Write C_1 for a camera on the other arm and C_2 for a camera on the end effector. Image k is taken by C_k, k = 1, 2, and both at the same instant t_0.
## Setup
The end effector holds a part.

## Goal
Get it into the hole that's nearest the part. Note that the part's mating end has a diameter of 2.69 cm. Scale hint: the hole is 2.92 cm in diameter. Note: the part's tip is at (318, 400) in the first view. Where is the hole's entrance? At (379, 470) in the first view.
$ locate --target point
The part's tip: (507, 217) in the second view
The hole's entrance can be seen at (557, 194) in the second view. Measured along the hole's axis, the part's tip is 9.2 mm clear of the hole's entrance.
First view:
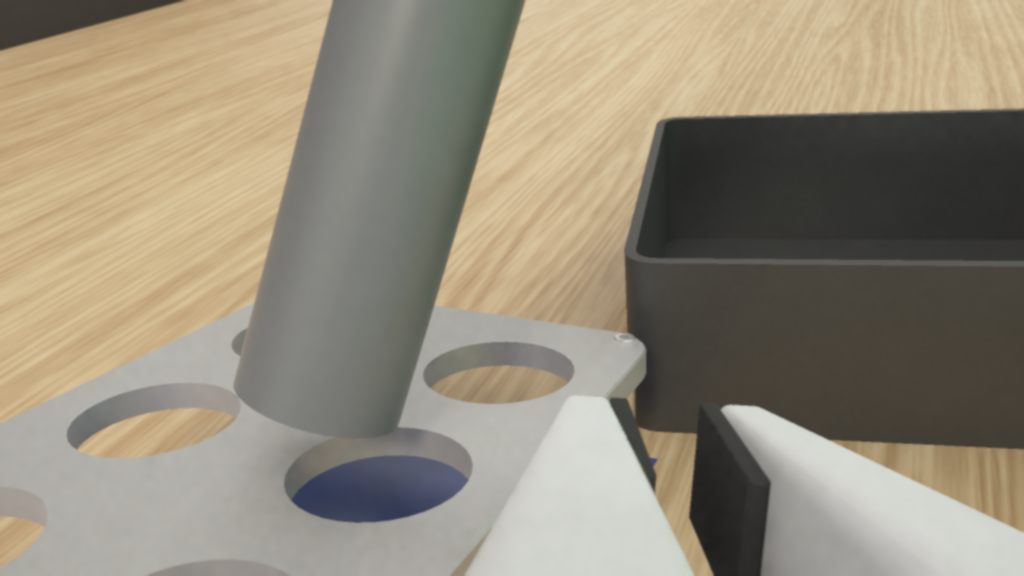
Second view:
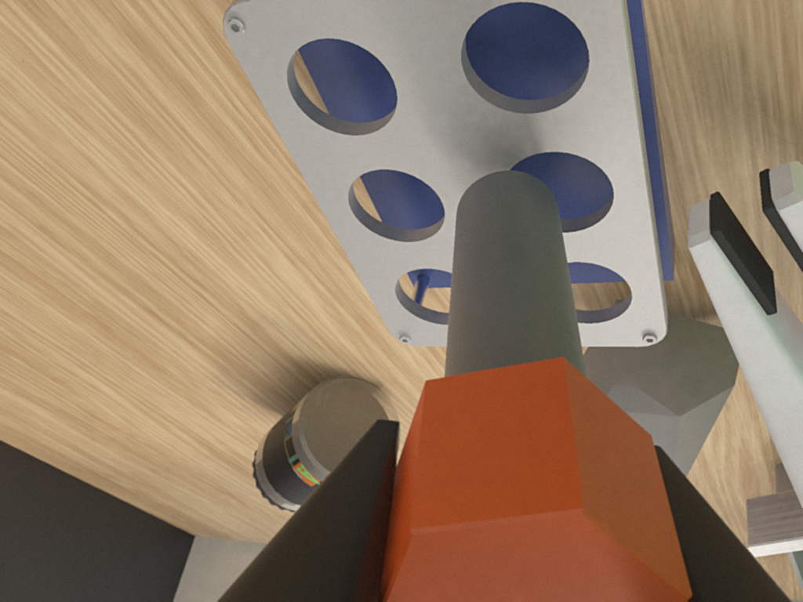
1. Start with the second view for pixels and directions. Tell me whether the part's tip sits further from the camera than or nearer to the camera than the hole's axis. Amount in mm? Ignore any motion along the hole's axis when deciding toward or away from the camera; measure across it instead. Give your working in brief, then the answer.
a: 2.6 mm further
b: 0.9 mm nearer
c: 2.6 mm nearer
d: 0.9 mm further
The second view: tip at (507, 217), hole at (557, 194)
The first view: tip at (318, 400), hole at (379, 470)
Let g be the gap along the axis, d the offset away from the second view's camera, and s the offset to the right in the second view
s ≈ -11.7 mm
In the second view it looks 7.8 mm out along the axis: 0.69 g + 0.73 d + 0.03 s = 7.8
In the first view it looks 12.0 mm out along the axis: 0.87 g - 0.27 d - 0.41 s = 12.0
Solving: g = 9.1 mm, d = 2.6 mm
=> a

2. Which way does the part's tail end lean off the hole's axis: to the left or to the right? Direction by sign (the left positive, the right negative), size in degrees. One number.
-8

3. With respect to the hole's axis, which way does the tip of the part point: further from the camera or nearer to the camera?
further

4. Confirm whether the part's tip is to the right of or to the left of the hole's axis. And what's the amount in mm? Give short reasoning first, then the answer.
Tip at (507, 217), hole at (557, 194)
Gap along the axis ≈ 9.2 mm
Pushed straight in, it lands at (512, 193)
Its miss has a component of 44.0 px to the left
Scale that way ≈ 3.76 px/mm
Offset = 44.0 / 3.76 = 11.7 mm
=> left, 11.7 mm
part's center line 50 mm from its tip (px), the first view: (403, 95)
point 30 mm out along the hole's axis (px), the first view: (364, 289)
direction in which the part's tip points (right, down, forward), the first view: [-0.29, 0.94, 0.20]
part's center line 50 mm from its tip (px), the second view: (512, 329)
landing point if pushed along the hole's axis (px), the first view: (323, 451)

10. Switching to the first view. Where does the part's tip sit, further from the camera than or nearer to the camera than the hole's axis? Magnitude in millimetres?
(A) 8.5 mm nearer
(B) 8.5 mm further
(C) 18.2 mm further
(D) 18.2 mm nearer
B

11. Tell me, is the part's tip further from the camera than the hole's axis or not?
yes
